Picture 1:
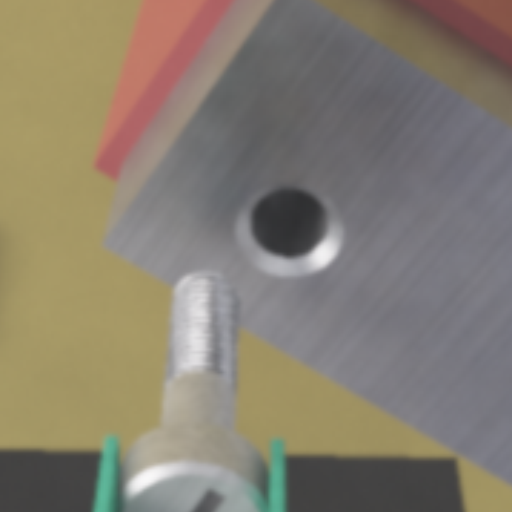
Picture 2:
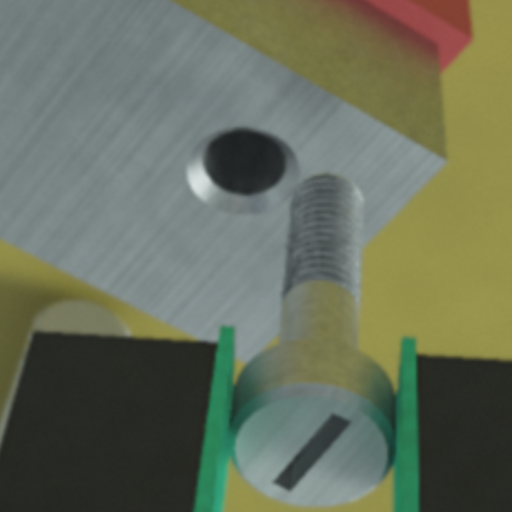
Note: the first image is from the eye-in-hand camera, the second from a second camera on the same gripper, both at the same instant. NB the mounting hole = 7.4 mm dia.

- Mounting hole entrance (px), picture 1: [289, 230]
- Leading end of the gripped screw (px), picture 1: [206, 298]
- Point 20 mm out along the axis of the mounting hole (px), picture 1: [285, 350]
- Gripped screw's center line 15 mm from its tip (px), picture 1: [199, 406]
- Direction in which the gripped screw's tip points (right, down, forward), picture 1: [0.06, -0.54, 0.84]
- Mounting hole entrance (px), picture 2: [243, 171]
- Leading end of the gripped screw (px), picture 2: [327, 200]
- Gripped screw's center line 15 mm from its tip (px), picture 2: [319, 319]
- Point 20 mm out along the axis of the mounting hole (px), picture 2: [229, 336]
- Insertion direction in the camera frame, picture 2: [0.03, -0.60, 0.80]
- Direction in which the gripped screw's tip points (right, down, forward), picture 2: [0.06, -0.54, 0.84]
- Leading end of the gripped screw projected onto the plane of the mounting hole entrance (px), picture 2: [328, 146]
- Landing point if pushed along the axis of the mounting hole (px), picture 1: [211, 258]

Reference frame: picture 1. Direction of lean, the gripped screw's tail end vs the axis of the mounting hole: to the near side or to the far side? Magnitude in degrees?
Far side, 4 deg

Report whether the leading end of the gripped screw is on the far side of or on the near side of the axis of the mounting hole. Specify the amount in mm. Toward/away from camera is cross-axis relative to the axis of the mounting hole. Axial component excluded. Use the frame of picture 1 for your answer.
Far side, 3.6 mm

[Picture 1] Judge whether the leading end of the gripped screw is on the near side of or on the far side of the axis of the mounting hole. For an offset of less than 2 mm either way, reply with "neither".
Far side

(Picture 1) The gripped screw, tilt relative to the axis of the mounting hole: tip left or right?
Left

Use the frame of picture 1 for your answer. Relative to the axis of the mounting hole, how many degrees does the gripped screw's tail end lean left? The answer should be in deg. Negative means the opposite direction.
-2
